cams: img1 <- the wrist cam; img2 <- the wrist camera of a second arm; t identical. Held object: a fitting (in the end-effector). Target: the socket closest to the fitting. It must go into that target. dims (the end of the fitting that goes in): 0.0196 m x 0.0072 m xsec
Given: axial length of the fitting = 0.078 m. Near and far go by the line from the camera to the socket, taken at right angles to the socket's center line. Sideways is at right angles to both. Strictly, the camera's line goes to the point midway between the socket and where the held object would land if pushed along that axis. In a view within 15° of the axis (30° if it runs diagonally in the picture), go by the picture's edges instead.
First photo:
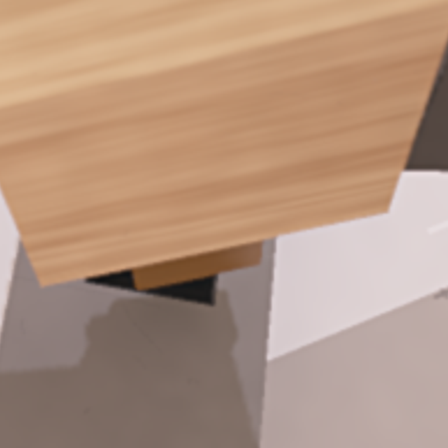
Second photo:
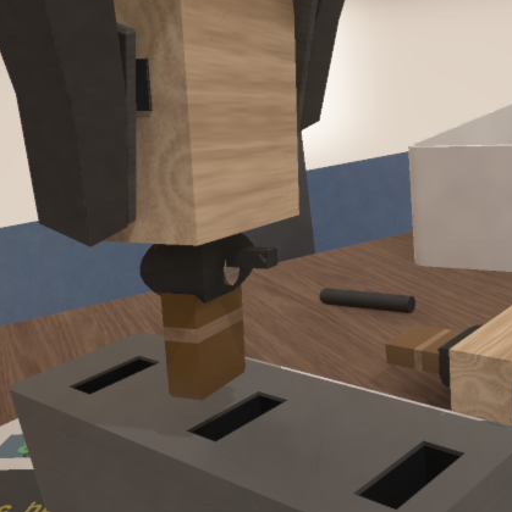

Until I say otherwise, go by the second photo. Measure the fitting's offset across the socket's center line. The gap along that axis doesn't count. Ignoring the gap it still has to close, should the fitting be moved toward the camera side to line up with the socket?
No
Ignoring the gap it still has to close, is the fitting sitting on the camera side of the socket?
Yes
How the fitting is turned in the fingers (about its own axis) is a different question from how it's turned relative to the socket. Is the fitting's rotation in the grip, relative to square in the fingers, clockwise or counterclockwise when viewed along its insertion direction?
Counterclockwise
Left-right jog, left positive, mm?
-5 mm
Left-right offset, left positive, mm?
5 mm
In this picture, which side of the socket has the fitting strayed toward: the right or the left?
It has strayed toward the left.
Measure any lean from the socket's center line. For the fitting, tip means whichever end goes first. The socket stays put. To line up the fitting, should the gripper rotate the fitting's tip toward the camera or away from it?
Rotate the tip 5.0° away from the camera.
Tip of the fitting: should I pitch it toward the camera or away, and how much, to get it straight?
Away, 5.0°
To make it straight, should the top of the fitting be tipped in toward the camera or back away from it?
It should be tipped 5.0 degrees in toward the camera.
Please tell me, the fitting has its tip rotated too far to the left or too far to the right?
Too far to the left.
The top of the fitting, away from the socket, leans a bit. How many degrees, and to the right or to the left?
6.1° to the right
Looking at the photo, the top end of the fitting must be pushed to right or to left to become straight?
left
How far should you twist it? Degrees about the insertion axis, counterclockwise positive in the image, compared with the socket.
-20.7
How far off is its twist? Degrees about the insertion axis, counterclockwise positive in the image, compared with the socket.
+20.7
